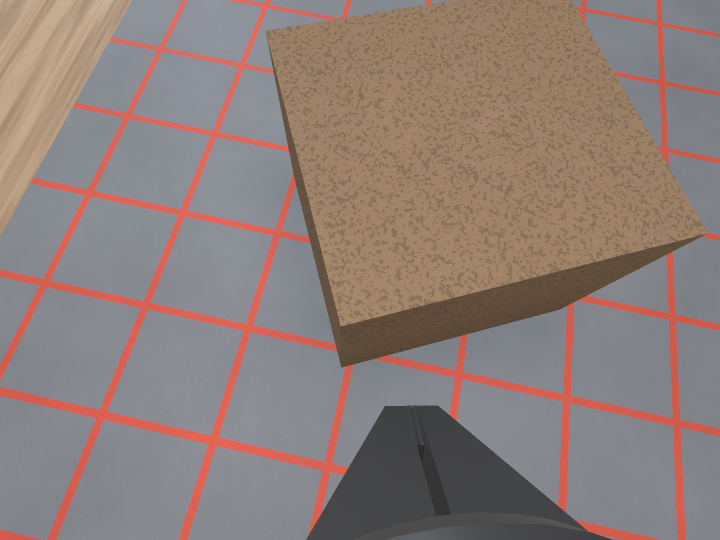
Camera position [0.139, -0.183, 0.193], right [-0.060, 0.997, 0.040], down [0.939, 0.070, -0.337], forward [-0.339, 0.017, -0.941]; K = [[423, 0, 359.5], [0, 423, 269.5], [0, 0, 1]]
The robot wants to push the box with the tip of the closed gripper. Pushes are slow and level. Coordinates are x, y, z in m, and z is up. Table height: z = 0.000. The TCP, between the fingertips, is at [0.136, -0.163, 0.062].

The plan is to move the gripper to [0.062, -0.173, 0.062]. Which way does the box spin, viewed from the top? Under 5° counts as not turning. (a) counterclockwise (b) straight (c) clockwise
c

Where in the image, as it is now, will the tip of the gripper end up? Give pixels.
[385, 192]

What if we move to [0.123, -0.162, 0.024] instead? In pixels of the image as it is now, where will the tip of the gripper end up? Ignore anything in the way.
[398, 379]

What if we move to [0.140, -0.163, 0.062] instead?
[410, 428]
